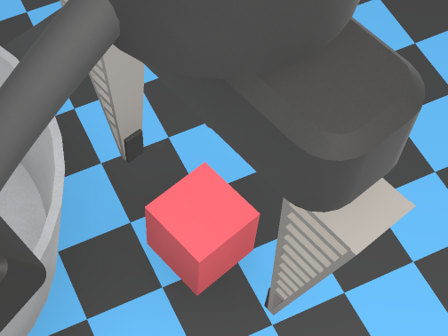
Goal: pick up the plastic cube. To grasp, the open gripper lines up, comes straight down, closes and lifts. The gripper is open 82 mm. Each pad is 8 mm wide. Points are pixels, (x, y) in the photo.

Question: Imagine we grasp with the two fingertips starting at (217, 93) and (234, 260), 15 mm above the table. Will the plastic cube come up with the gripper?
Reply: No
